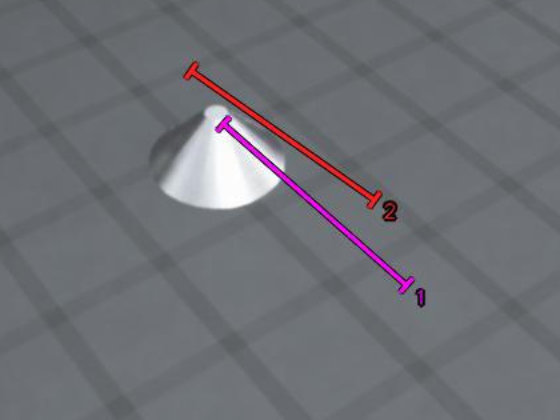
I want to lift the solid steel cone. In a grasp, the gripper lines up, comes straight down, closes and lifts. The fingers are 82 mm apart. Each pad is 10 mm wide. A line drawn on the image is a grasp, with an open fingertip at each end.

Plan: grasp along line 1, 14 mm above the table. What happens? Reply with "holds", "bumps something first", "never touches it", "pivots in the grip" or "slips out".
bumps something first
